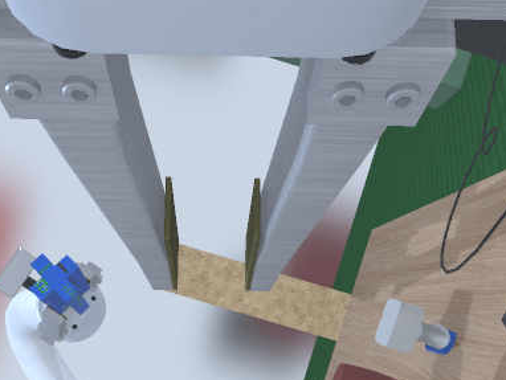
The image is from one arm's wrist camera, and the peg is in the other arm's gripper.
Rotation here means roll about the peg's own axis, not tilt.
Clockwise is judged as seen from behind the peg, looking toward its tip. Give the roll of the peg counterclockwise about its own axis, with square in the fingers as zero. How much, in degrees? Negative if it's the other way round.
14
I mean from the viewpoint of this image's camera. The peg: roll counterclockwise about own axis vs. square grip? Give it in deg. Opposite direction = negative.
-14
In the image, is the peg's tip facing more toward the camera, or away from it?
toward
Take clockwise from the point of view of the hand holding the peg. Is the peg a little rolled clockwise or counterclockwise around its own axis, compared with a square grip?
counterclockwise
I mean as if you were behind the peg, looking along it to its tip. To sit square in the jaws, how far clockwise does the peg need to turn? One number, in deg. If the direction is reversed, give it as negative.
14
